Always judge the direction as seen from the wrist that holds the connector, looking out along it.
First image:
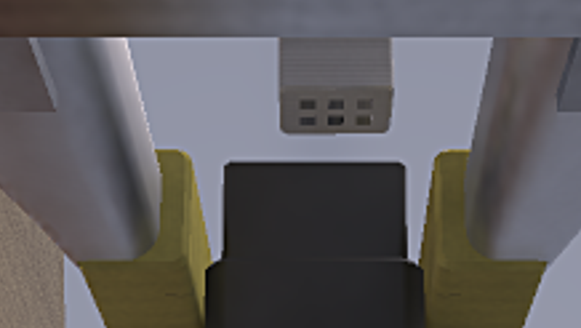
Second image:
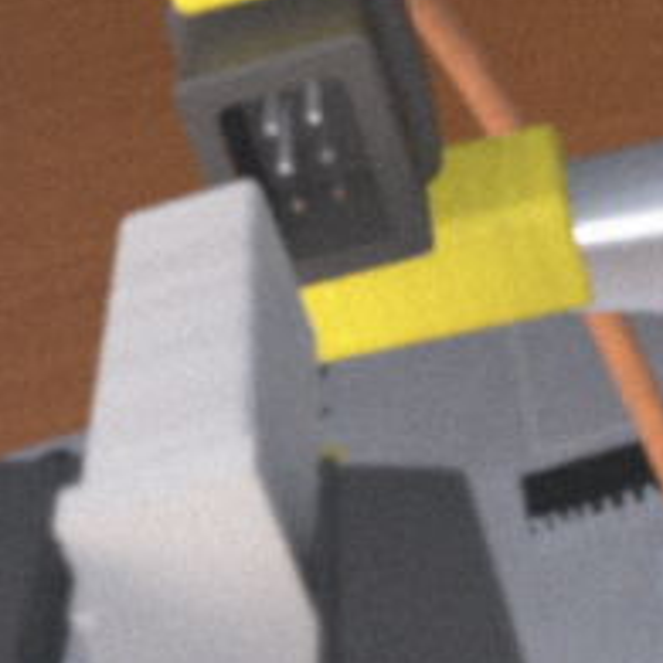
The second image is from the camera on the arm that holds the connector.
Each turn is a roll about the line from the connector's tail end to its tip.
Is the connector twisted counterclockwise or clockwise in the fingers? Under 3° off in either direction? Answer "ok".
counterclockwise
